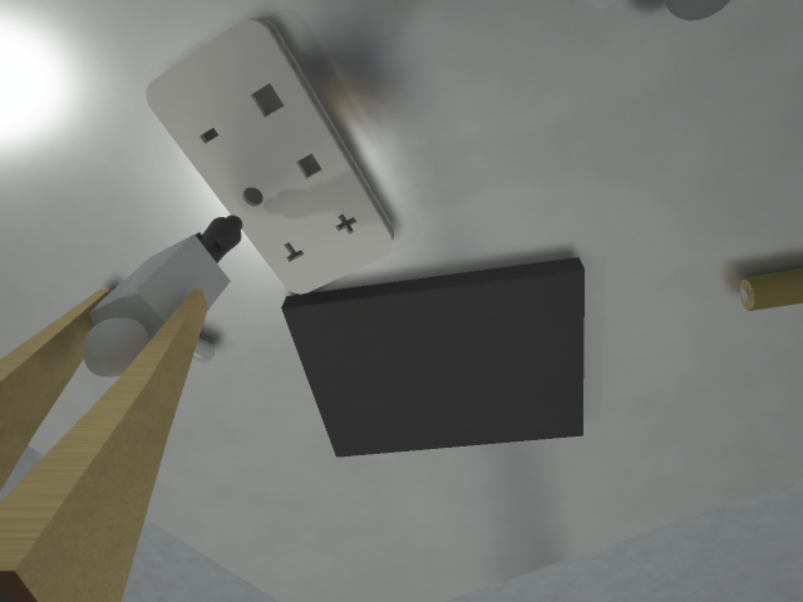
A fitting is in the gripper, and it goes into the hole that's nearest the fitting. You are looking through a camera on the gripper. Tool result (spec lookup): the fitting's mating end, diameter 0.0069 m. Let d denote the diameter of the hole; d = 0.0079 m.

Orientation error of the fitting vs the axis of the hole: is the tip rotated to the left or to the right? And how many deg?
right, 4°
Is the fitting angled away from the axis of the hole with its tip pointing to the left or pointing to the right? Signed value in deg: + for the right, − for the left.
4
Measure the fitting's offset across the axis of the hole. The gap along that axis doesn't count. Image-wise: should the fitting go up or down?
Up
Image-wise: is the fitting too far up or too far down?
Too far down
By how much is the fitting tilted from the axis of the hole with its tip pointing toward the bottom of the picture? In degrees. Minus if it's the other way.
0
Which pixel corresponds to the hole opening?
(252, 196)
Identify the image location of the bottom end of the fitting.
(234, 223)
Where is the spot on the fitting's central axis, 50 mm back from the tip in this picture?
(168, 292)
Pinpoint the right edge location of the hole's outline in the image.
(262, 197)
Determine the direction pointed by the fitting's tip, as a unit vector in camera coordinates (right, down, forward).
[0.12, -0.54, 0.84]
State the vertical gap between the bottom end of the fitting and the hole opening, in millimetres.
12 mm
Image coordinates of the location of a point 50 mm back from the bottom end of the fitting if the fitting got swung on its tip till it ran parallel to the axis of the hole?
(180, 293)
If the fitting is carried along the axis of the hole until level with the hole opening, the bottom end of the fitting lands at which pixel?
(244, 210)
